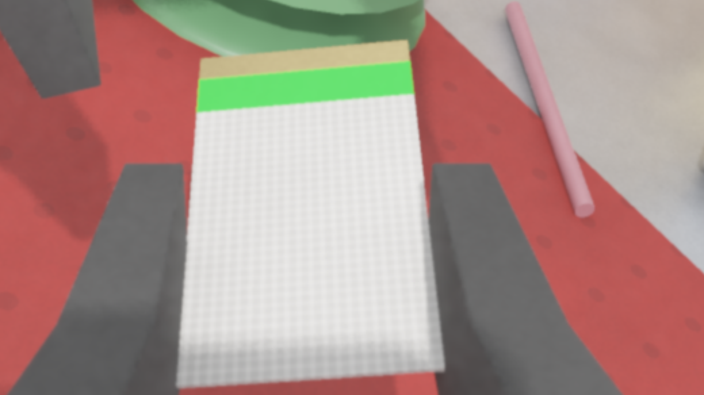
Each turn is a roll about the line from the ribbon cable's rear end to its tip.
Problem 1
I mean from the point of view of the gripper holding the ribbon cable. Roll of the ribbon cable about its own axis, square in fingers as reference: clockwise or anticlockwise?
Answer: Anticlockwise
